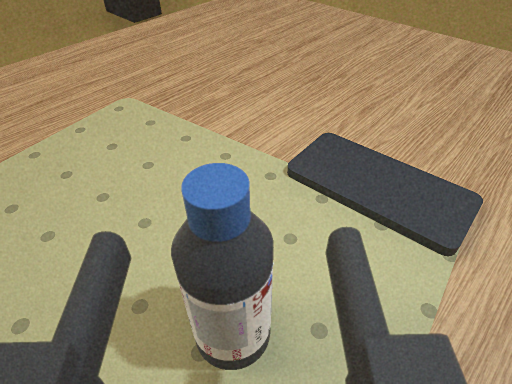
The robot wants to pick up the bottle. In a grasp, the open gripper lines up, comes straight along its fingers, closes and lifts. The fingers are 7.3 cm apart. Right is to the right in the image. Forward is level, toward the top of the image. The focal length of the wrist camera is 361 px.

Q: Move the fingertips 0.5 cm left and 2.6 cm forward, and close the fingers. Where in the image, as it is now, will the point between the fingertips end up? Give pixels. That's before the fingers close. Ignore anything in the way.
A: [220, 196]

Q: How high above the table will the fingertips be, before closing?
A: 12.7 cm

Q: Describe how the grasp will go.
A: It's held firmly, and lifts cleanly.
